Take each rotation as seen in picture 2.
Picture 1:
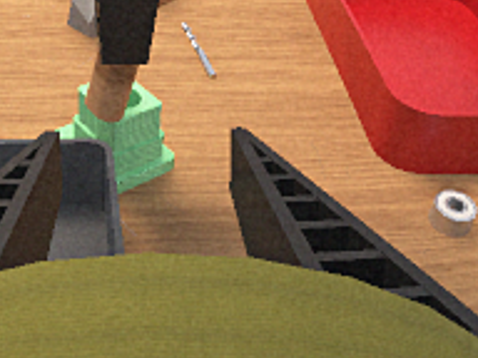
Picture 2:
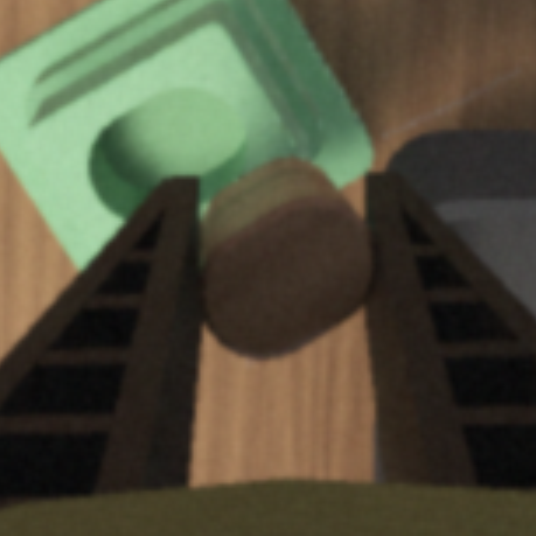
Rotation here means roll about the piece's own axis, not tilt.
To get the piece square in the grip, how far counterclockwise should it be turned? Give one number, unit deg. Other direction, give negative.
-31
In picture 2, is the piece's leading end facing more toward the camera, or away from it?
Away
